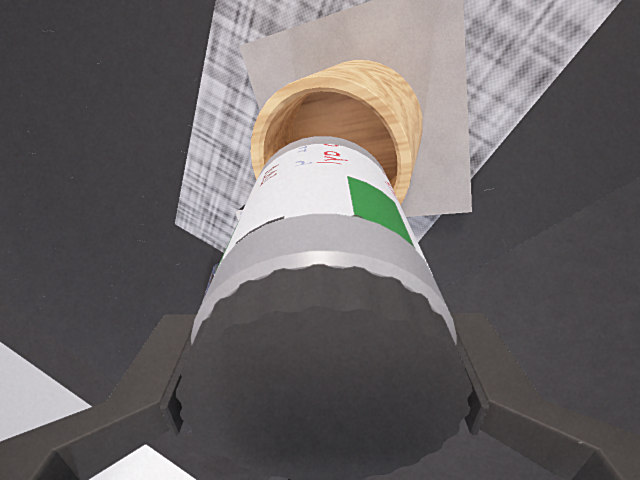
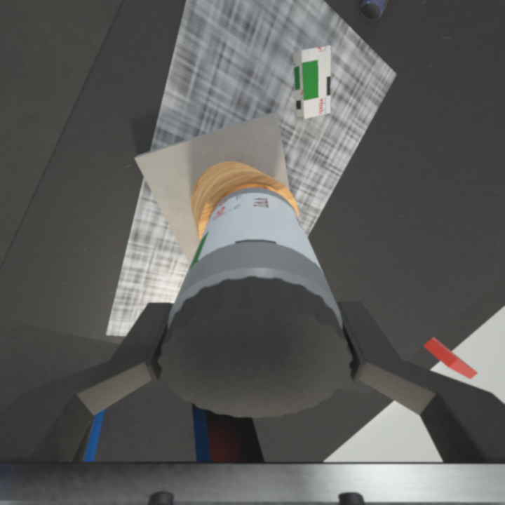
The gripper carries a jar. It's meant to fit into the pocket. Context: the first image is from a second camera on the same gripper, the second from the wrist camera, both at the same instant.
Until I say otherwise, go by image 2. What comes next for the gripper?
Swing the jar's back end 18° to the right, pivoting on its leading end. Shift the jar 6 mm to the right and 9 mm toward the bottom of the picture. Then guide it straight in.
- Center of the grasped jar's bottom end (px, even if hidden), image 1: (322, 203)
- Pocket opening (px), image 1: (325, 167)
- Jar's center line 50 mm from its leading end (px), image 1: (322, 264)
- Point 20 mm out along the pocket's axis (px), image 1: (312, 182)
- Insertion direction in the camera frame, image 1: [0.32, -0.52, 0.79]
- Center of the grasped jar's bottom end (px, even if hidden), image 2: (254, 231)
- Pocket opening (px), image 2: (252, 229)
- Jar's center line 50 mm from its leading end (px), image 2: (254, 273)
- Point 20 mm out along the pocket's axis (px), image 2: (260, 239)
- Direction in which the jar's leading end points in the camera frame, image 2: [0.00, -0.52, 0.85]
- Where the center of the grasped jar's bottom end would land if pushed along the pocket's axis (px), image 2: (245, 220)
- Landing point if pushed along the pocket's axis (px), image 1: (335, 184)
